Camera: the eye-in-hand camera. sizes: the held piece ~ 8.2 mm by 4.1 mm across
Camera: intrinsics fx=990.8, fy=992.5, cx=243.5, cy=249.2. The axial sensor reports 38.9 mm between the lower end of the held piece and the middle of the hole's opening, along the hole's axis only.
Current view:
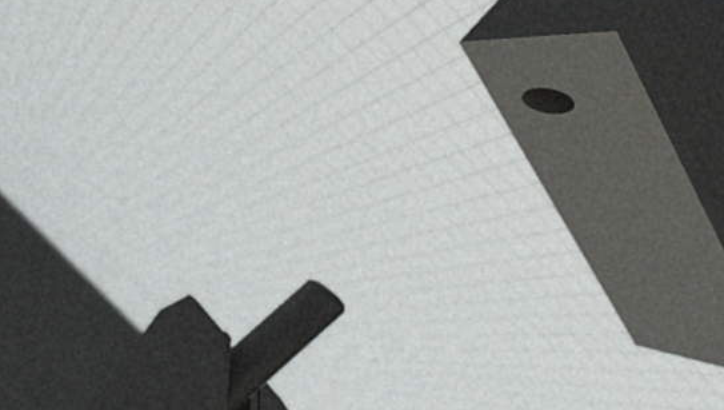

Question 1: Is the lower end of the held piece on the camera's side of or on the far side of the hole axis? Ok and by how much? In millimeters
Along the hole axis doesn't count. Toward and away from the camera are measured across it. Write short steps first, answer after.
Tip at (329, 292), hole at (547, 101)
Gap along the axis ≈ 38.9 mm
Pushed straight in, it lands at (527, 68)
Its miss has a component of 12.7 px towards the camera
Scale that way ≈ 4.74 px/mm
Offset = 12.7 / 4.74 = 2.7 mm
Final answer: 2.7 mm to the camera's side

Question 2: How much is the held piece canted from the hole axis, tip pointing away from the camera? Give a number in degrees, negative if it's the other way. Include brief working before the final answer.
Tip at (329, 292)
10 mm back along its center line: (262, 352)
If it were straight, that would be at (271, 358)
The difference has a component of 3.1 px away from the camera
At about 2.04 px/mm, that's 3.1 / 2.04 = 1.5 mm
Its rear end leans asin(1.5 / 10) = 9° that way, so its tip points towards the camera
Final answer: -9

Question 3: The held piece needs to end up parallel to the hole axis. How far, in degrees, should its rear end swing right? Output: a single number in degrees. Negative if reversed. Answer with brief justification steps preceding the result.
Tip at (329, 292)
10 mm back along its center line: (262, 352)
If it were straight, that would be at (271, 358)
The difference has a component of 10.8 px left
At about 9.1 px/mm, that's 10.8 / 9.1 = 1.2 mm
Its rear end leans asin(1.2 / 10) = 7° that way, so its tip points right
Final answer: 7

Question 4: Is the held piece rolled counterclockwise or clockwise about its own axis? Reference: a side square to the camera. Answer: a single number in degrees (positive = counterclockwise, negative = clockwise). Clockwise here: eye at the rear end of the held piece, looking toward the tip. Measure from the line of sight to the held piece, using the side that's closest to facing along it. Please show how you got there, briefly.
Across its tip, its midline runs from (322, 283) to (336, 302)
Square to the camera, that would run from (320, 282) to (338, 303)
So it's rolled about 31° clockwise
Final answer: -31

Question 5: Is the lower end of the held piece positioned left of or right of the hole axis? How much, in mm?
4.5 mm left

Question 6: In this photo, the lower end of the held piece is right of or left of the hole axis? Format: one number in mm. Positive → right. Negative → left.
-4.5

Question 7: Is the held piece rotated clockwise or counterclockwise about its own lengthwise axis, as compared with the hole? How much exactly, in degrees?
0°
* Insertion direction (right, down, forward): [0.66, -0.70, 0.28]
